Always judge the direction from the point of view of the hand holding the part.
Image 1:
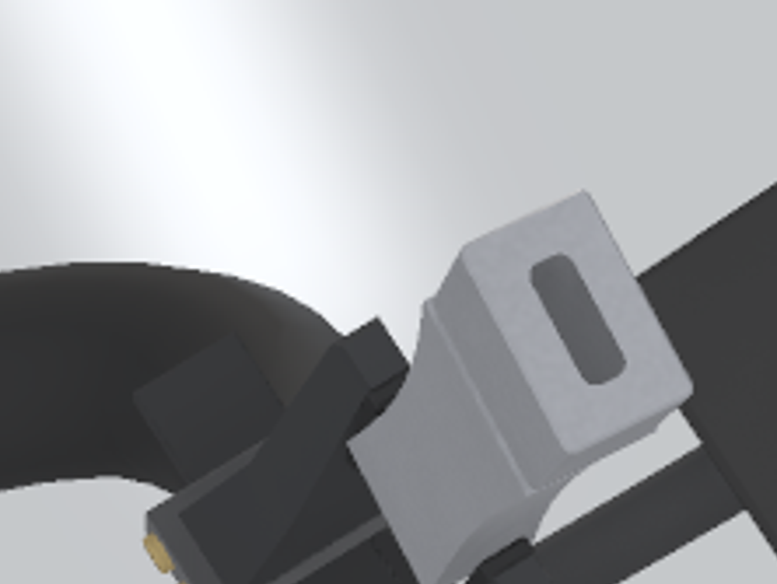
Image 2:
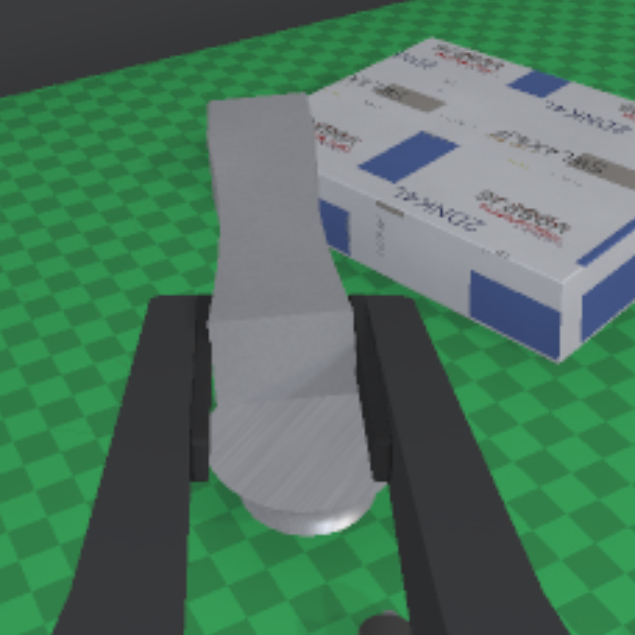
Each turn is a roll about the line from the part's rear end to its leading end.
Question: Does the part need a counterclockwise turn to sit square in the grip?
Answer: No
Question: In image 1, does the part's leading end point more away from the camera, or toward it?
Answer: Toward
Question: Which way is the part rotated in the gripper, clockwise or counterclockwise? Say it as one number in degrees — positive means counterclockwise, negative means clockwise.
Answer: 5
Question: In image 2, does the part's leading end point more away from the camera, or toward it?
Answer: Away
